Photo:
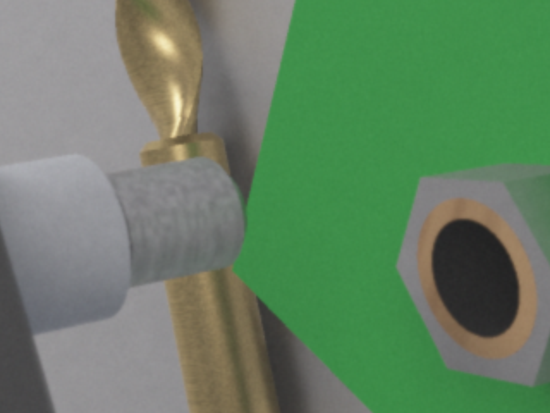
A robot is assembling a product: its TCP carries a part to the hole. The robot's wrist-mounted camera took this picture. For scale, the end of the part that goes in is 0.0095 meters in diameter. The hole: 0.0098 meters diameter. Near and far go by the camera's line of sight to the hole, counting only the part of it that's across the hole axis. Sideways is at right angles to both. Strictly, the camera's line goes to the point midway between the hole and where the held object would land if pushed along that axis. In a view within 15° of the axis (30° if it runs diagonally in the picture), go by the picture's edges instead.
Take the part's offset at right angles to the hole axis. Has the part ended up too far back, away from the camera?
Yes

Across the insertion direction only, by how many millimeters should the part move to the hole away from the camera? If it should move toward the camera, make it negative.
-10.7 mm

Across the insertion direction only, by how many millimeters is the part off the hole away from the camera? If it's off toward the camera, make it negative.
+10.7 mm

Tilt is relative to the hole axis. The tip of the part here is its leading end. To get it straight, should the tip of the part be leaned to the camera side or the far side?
Lean it 2° to the far side.

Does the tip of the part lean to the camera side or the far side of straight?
It leans to the camera side, by 2°.

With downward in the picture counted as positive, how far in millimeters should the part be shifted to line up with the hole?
+9.2 mm

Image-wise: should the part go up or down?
Down

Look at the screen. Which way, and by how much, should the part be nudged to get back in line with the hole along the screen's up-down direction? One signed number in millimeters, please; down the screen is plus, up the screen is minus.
+9.2 mm
